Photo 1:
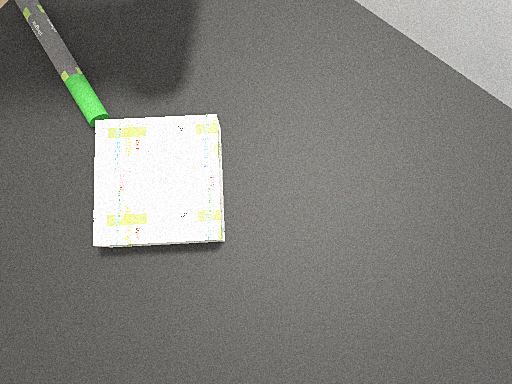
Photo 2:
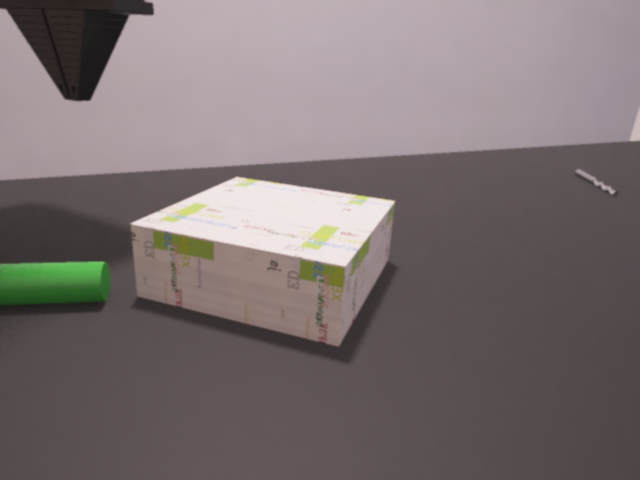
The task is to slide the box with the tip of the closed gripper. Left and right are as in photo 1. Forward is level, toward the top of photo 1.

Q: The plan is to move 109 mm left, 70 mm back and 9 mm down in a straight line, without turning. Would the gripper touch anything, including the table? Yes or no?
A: No
